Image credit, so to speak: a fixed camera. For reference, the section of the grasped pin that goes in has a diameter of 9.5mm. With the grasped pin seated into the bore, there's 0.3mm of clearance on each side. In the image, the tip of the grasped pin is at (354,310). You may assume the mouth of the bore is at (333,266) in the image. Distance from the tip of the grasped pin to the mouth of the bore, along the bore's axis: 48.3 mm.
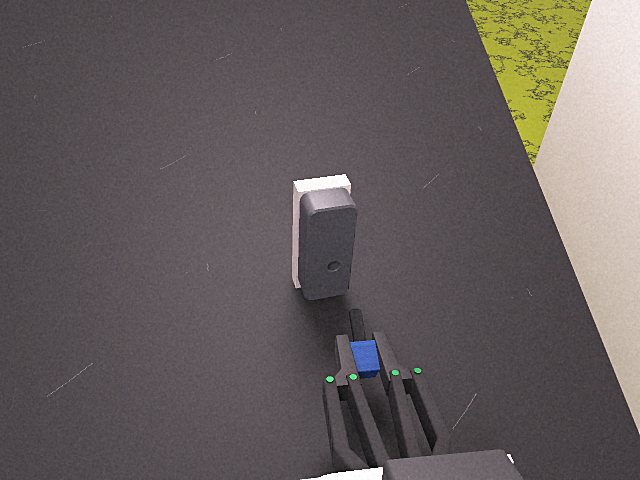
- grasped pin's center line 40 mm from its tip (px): (363,363)
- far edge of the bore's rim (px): (335,270)
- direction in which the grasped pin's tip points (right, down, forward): [-0.12, -0.87, 0.48]
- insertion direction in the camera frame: [-0.28, -0.64, 0.71]
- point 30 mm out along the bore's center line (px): (345,293)
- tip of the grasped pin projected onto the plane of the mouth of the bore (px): (334,265)
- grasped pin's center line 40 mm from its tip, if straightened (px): (373,353)
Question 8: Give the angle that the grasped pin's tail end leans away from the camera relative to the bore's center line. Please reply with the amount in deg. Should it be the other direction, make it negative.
16
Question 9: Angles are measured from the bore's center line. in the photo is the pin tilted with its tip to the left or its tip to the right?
right
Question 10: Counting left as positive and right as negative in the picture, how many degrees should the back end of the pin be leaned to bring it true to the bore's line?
-14°
